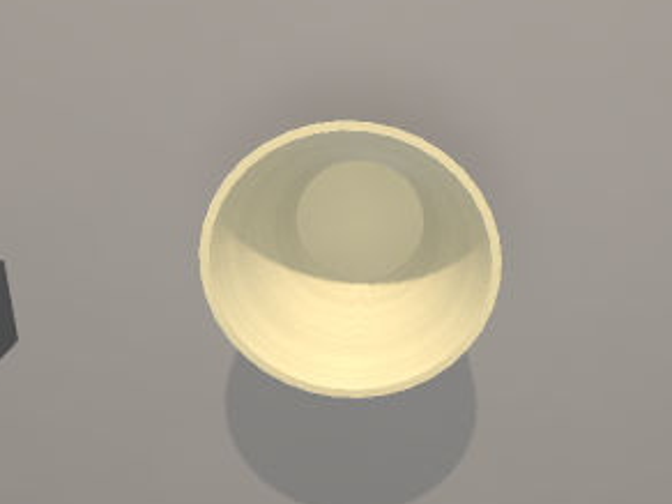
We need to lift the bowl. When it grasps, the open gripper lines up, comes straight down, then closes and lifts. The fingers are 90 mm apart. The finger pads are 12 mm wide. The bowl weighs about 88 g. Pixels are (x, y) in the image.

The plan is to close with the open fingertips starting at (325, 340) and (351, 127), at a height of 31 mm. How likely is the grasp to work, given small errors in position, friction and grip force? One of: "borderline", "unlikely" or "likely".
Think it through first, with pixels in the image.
Way in: a finger hits the bowl at (331, 132).
Answer: unlikely
